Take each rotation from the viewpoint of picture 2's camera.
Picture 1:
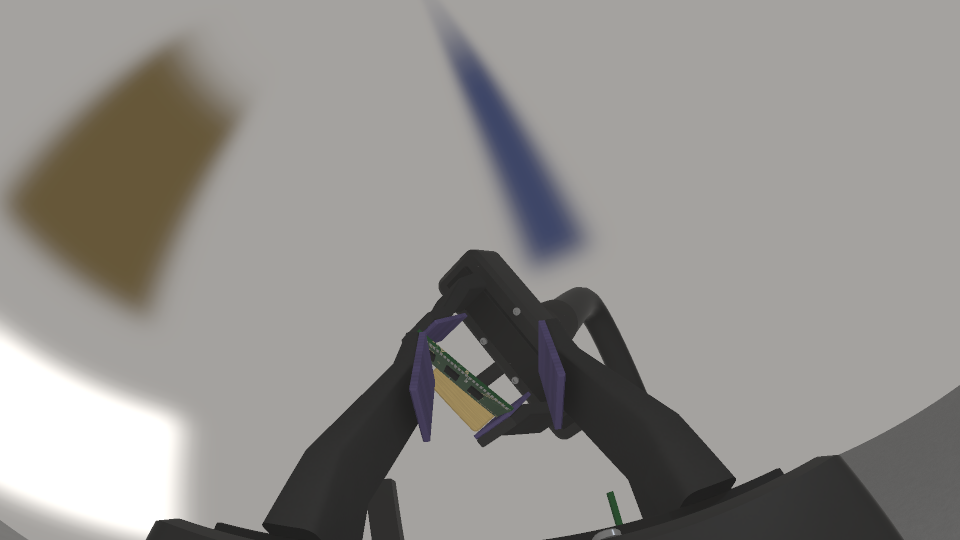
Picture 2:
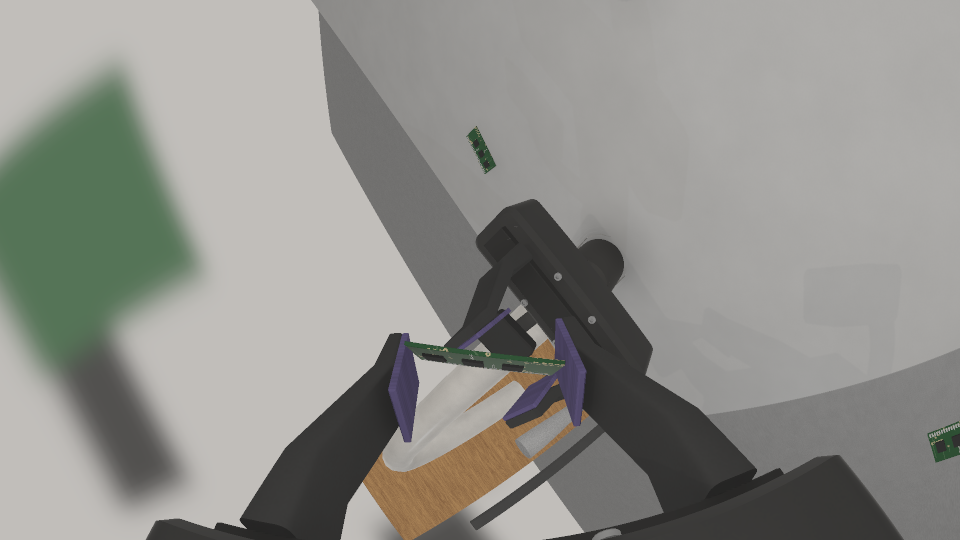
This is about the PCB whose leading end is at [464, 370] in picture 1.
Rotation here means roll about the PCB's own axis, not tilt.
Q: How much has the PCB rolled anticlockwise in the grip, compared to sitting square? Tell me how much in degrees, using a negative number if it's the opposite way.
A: -13
